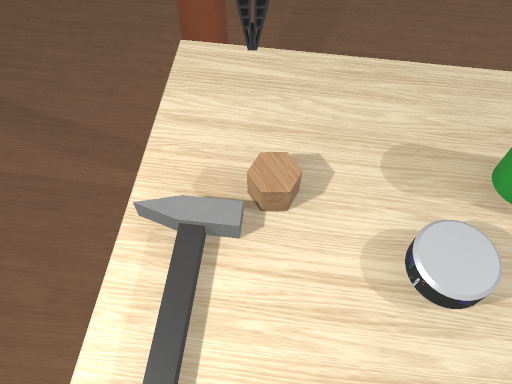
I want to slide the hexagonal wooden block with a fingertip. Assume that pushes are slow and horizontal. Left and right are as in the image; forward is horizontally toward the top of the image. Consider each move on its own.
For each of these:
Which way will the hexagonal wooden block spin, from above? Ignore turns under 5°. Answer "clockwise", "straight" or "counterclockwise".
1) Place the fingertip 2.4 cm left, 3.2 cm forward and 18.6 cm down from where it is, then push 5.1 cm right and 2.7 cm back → clockwise
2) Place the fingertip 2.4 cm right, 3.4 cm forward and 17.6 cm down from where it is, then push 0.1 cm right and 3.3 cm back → straight
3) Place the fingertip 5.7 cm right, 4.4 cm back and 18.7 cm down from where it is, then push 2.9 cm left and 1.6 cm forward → clockwise
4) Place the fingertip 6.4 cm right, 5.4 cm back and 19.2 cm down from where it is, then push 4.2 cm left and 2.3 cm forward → clockwise
